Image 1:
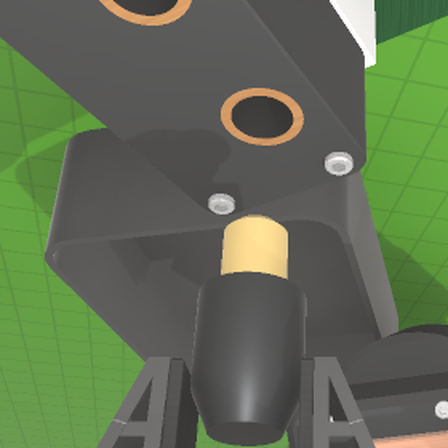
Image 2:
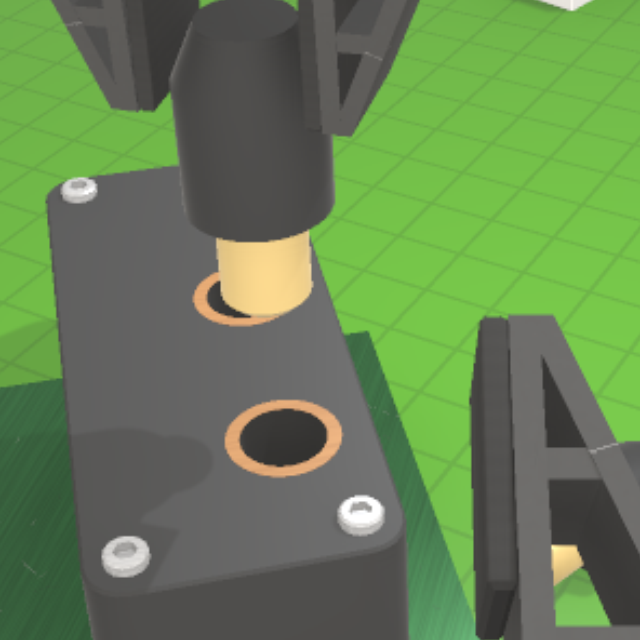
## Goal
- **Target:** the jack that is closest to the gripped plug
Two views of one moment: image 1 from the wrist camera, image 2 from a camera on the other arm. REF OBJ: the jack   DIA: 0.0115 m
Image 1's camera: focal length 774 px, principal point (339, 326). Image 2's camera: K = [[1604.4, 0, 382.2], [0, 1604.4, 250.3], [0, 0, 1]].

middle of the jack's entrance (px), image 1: (262, 117)
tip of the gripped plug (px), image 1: (256, 227)
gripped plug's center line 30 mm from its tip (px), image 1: (247, 389)
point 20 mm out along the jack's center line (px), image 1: (257, 207)
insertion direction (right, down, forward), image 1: [0.00, -0.89, 0.45]
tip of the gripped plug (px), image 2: (267, 299)
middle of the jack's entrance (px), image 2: (283, 437)
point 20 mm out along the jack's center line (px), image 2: (273, 312)
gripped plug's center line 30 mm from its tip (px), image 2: (249, 77)
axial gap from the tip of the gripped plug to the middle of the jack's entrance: 23 mm
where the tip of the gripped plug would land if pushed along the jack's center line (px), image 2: (279, 445)
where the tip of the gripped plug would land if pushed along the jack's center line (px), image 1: (262, 123)

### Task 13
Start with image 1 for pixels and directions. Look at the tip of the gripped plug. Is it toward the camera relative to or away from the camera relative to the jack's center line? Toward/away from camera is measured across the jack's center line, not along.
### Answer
away

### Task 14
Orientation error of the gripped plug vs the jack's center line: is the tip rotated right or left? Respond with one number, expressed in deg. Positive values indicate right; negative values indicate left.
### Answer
0

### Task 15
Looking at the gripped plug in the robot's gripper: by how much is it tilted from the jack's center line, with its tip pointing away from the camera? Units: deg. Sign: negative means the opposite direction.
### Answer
0
